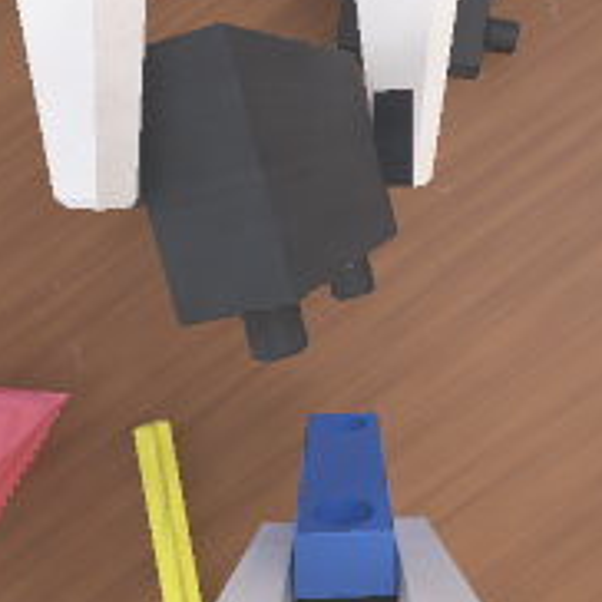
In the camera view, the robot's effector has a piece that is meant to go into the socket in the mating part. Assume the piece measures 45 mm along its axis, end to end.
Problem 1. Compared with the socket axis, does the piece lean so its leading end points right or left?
Right
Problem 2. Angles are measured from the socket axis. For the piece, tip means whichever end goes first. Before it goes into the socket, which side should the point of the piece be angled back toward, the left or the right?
It should be angled back toward the left.
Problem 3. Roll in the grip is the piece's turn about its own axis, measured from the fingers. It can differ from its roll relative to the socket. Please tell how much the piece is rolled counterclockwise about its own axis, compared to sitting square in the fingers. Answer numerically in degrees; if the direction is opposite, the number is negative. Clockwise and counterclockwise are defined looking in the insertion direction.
21.3
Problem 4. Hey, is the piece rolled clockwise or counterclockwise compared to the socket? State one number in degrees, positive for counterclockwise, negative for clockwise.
-17.2
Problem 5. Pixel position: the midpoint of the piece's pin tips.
(323, 320)
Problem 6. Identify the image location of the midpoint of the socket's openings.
(343, 461)
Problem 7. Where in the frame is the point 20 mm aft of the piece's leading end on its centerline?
(293, 203)
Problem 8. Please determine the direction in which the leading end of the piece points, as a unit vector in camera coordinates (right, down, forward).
[0.24, 0.97, 0.11]
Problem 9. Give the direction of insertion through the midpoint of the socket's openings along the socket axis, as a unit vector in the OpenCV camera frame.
[0.01, 0.99, 0.11]
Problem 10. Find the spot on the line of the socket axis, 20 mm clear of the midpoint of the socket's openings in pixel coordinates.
(341, 346)
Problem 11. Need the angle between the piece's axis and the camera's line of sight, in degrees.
80.0
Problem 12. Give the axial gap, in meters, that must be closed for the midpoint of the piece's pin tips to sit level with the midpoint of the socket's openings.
0.0245 m
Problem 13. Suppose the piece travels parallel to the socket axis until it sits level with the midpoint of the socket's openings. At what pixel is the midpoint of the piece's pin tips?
(325, 462)
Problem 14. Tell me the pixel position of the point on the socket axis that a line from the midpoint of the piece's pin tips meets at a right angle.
(341, 320)
